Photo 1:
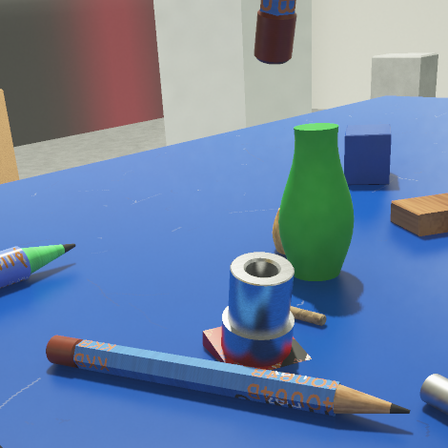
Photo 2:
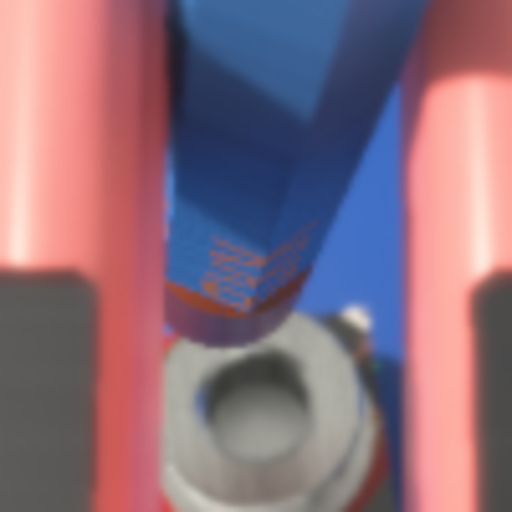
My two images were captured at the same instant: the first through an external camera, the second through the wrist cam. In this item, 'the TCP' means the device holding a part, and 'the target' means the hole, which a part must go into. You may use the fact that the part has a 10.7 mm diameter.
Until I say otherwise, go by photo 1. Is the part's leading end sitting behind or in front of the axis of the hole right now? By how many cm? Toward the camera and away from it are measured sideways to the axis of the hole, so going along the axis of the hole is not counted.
0.08 cm behind
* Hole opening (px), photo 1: (262, 267)
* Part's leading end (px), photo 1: (272, 58)
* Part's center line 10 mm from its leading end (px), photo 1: (276, 21)
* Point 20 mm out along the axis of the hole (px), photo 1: (266, 214)
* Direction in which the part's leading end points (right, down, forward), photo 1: [-0.04, 0.74, 0.67]
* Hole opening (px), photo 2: (257, 404)
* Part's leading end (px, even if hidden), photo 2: (222, 274)
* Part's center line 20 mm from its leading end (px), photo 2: (241, 197)
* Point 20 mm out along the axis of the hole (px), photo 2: (254, 372)
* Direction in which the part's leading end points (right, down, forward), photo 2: [-0.07, 0.34, 0.94]
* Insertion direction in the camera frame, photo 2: [0.02, 0.34, 0.94]
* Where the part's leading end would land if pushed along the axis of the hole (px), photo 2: (244, 417)
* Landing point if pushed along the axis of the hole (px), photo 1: (257, 266)
